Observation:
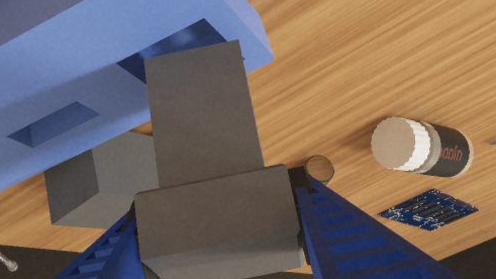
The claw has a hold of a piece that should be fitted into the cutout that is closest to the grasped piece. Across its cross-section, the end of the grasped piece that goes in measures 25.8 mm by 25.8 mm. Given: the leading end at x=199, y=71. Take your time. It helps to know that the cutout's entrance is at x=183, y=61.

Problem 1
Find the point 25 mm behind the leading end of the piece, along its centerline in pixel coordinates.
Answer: x=212, y=153

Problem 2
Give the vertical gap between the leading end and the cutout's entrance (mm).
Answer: 3

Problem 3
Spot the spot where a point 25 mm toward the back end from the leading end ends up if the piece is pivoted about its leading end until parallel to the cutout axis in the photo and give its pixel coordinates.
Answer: x=221, y=150

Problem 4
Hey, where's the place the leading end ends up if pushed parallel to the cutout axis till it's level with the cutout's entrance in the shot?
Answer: x=196, y=61

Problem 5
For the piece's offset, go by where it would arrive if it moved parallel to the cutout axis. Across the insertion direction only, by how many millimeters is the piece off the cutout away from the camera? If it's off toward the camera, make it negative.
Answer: +2 mm

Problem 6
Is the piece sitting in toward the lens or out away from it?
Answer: out

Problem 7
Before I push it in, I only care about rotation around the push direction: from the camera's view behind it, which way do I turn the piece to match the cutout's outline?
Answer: Counterclockwise

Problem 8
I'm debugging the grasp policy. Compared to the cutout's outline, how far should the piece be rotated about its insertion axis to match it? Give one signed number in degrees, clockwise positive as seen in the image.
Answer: -17°

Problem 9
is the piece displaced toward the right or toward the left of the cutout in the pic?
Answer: toward the right

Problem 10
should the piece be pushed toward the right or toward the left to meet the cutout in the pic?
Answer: toward the left

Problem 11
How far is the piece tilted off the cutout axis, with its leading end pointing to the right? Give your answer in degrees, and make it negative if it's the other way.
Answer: 6

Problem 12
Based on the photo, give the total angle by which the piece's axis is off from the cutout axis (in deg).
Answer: 6
